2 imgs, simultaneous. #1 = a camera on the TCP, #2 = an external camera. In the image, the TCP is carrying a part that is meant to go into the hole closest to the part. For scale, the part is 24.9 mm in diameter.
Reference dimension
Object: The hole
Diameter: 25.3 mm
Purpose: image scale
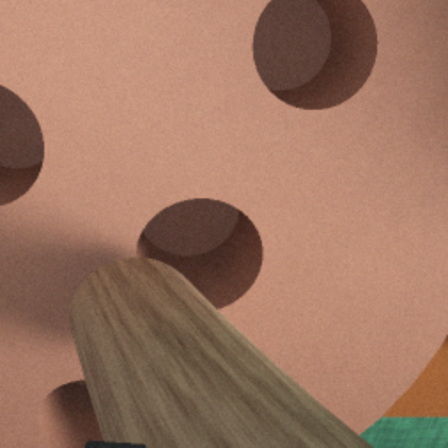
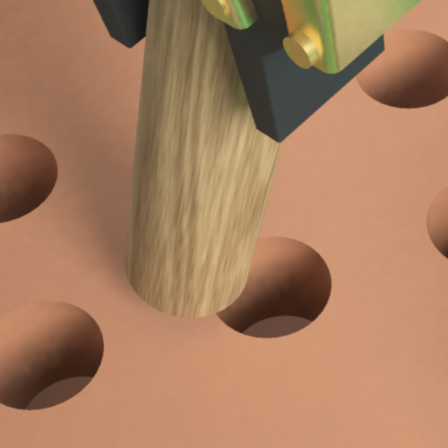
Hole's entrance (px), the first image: [199, 257]
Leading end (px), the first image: [135, 317]
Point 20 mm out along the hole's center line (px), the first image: [210, 302]
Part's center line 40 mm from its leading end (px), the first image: [194, 413]
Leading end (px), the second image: [187, 264]
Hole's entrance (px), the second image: [270, 285]
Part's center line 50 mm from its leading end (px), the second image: [215, 107]
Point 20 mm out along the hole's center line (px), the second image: [260, 227]
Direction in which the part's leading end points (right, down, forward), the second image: [-0.23, 0.51, 0.83]
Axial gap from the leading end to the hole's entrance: 6 mm
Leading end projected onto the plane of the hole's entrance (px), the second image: [191, 281]
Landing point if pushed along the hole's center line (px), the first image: [135, 303]

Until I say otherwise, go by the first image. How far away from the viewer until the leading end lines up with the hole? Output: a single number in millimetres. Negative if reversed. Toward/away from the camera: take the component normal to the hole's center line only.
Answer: -9

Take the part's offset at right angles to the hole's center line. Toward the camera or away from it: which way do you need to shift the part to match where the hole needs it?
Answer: Toward

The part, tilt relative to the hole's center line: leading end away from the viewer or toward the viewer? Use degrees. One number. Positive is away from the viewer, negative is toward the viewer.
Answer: 7

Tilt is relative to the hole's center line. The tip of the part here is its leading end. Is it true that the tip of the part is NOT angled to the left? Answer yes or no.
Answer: no
